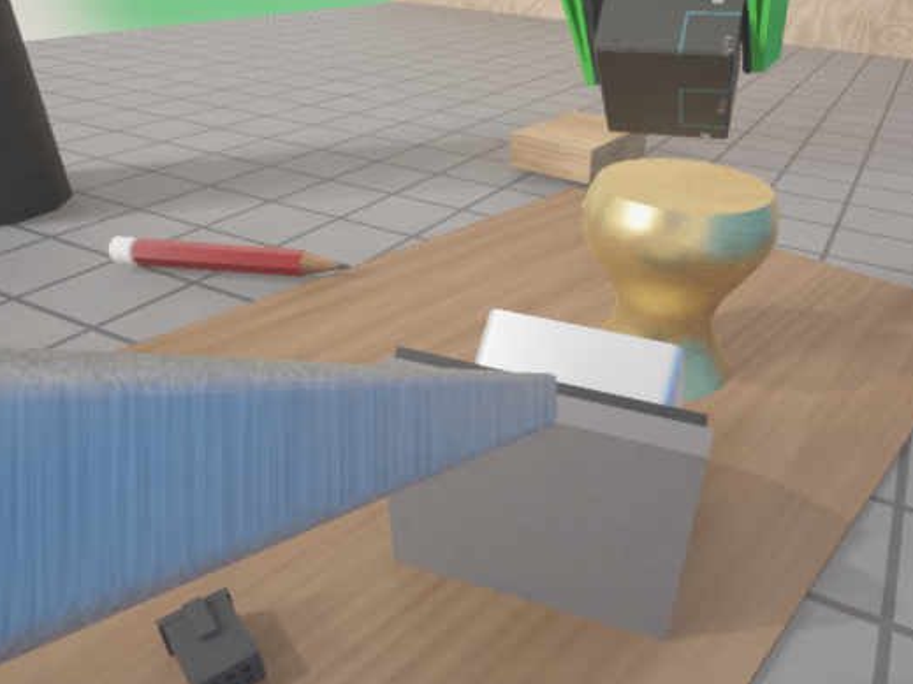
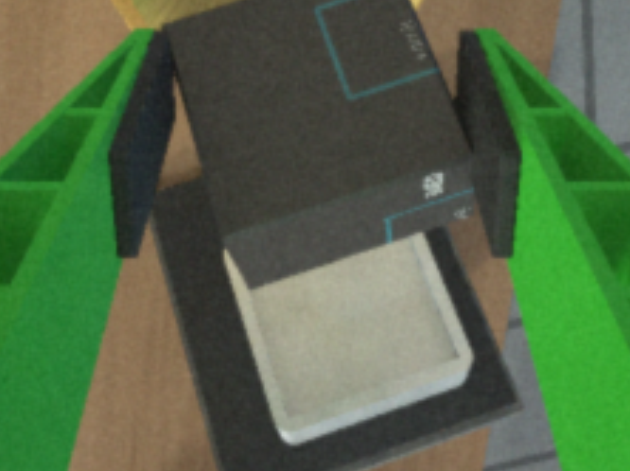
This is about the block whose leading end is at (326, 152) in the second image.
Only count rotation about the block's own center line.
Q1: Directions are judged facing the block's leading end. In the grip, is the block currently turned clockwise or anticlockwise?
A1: clockwise
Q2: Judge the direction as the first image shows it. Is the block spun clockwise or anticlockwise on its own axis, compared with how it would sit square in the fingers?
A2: clockwise
